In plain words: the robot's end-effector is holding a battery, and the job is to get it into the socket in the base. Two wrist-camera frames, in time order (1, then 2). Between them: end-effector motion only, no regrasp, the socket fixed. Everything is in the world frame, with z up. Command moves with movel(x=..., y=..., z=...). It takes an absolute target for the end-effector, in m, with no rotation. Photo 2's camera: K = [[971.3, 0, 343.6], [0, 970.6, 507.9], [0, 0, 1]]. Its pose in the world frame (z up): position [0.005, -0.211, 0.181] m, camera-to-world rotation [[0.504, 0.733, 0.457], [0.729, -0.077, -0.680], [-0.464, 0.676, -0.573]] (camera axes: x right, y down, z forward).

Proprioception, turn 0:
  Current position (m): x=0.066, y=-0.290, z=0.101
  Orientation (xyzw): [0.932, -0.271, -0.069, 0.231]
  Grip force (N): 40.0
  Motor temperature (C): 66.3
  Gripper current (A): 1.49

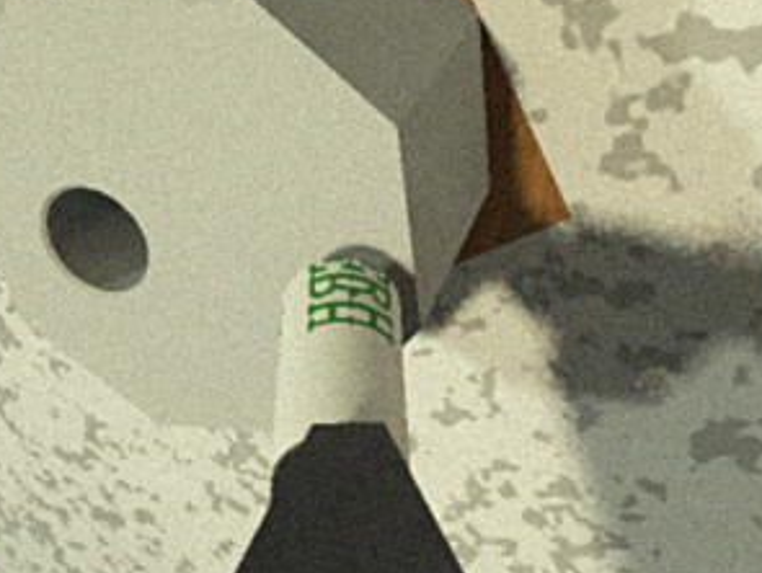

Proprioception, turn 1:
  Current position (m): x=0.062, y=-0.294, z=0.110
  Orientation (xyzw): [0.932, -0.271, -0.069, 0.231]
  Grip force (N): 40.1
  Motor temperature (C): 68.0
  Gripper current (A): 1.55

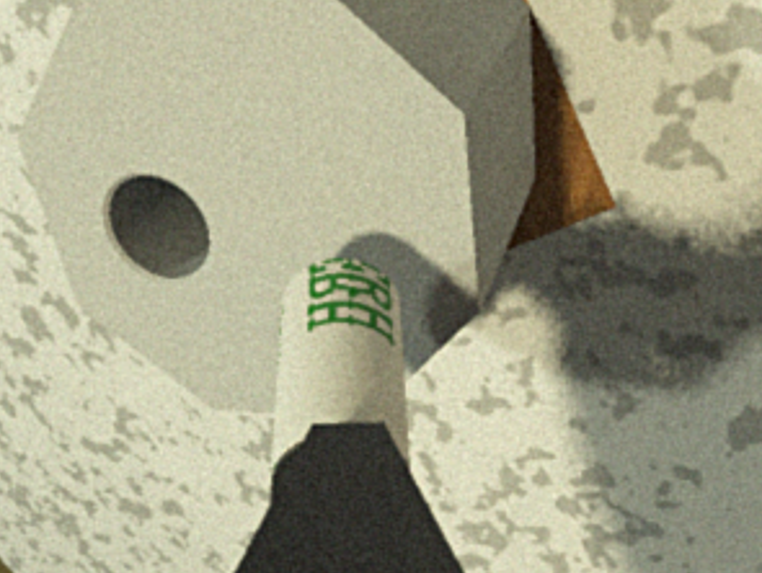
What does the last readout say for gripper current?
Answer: 1.55 A
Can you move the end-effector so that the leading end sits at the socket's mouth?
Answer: movel(x=0.042, y=-0.329, z=0.103)
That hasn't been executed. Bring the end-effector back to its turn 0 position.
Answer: movel(x=0.066, y=-0.290, z=0.101)
